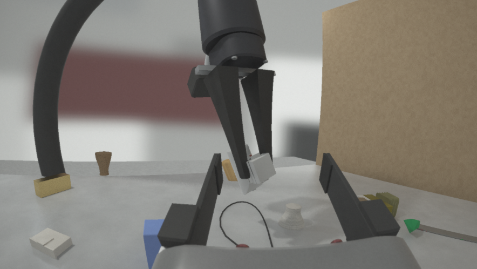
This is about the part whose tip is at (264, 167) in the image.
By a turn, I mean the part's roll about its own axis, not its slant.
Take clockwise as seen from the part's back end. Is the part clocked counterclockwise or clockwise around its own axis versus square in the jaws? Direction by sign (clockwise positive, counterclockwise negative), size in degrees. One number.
12
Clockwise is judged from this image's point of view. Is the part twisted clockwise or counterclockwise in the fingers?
counterclockwise
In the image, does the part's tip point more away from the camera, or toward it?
toward
